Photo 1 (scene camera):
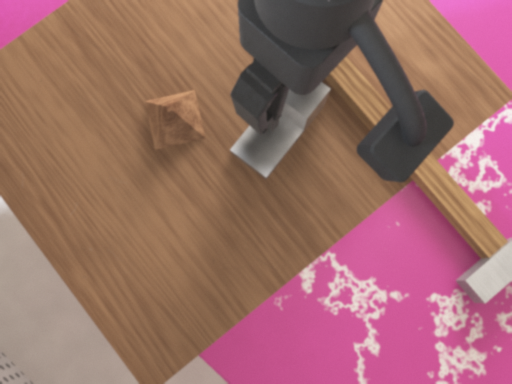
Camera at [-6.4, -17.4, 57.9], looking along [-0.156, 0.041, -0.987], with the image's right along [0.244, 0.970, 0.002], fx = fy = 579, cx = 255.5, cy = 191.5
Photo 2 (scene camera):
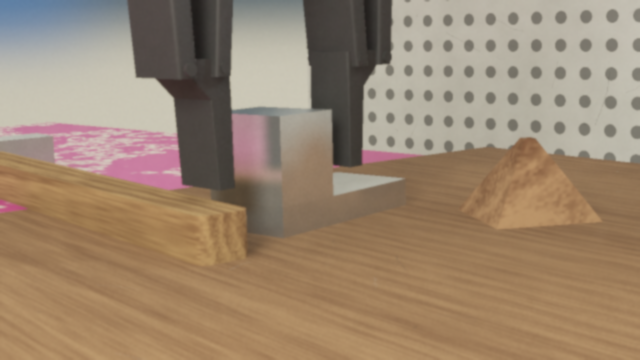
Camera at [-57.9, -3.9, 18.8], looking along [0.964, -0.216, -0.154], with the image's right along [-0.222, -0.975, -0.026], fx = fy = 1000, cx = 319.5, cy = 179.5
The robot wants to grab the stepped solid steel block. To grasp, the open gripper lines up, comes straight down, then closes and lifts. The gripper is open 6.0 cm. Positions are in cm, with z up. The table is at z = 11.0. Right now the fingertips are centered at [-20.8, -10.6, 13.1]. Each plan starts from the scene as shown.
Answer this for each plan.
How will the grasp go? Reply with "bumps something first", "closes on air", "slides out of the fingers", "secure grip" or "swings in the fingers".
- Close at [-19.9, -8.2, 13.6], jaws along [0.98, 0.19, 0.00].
slides out of the fingers
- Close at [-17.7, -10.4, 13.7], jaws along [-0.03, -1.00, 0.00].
slides out of the fingers
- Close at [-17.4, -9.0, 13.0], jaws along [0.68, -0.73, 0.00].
slides out of the fingers
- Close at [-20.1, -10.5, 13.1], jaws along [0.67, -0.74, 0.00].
secure grip
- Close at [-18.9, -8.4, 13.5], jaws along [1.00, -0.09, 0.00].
slides out of the fingers
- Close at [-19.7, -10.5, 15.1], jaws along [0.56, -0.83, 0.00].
secure grip
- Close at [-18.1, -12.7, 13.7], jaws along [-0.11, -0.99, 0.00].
bumps something first
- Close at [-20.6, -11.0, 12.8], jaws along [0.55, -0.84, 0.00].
secure grip
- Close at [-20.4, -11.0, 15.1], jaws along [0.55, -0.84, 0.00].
secure grip
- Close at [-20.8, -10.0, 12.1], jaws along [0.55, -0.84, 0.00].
bumps something first
